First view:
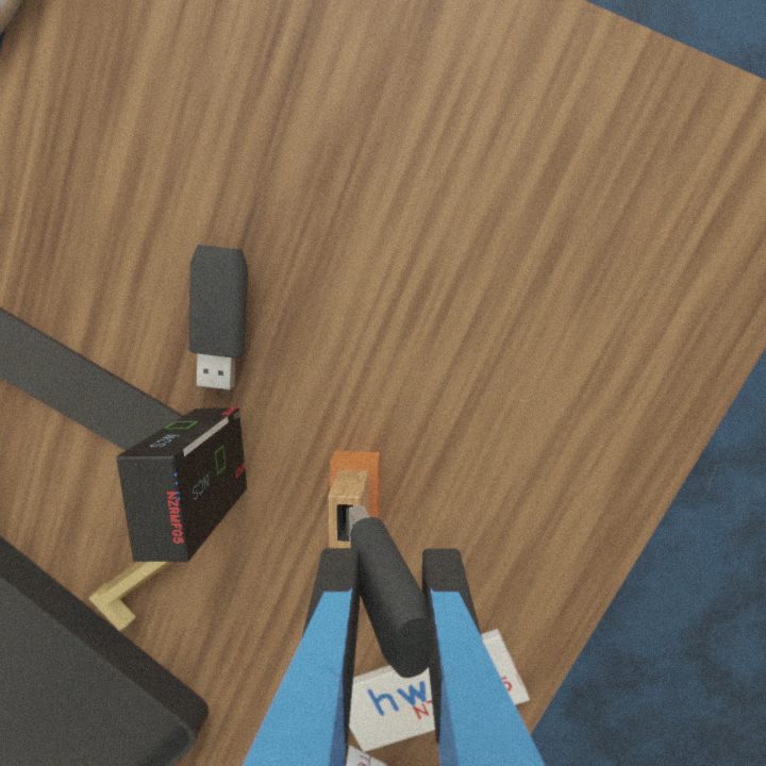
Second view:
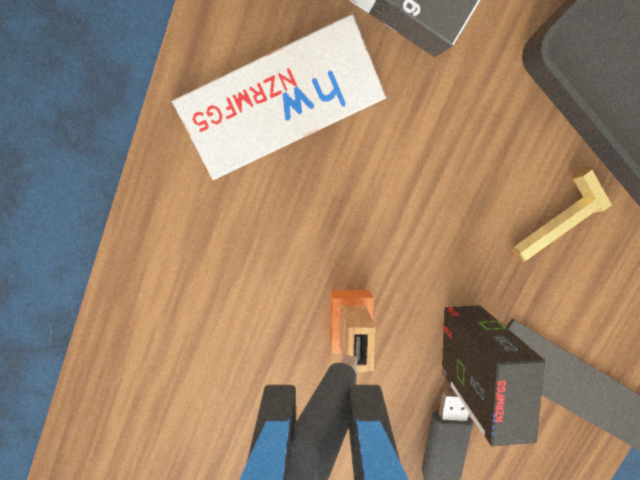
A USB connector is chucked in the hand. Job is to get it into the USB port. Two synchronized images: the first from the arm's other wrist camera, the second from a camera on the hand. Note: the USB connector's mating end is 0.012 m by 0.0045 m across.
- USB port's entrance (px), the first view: [345, 523]
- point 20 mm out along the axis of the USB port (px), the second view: [370, 380]
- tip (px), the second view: [350, 371]
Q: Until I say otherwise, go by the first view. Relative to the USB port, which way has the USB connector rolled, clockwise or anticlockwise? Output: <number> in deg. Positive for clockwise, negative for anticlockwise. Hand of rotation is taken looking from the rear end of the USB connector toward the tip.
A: -1
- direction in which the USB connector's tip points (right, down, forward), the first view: [-0.30, -0.24, 0.92]
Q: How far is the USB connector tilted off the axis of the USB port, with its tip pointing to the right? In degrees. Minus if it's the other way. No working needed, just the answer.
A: -21
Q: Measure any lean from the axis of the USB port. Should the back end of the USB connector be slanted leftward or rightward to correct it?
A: It should be slanted leftward.
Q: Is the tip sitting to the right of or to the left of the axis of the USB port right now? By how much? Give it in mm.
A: right, 3.4 mm
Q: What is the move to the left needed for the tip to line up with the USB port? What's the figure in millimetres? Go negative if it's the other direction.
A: 3.4
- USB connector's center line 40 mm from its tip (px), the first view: [401, 620]
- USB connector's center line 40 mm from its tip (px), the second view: [314, 445]
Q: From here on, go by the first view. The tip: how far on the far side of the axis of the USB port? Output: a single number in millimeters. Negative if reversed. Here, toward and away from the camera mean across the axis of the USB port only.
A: -5.1
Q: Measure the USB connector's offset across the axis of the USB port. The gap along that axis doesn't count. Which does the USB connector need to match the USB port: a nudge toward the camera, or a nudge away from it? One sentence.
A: It needs a nudge away from the camera.
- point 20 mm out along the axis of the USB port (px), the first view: [334, 560]
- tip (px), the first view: [356, 524]
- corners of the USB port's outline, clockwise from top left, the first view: [336, 504], [353, 504], [353, 541], [337, 541]
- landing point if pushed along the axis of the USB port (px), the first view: [359, 511]
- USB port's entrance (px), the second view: [360, 349]
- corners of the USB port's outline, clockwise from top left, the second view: [354, 333], [368, 333], [366, 365], [353, 365]
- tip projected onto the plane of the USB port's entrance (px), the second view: [347, 360]
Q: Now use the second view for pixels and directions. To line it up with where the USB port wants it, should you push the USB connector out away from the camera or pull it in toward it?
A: Pull in
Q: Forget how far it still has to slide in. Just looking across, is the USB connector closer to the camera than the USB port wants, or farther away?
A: farther away
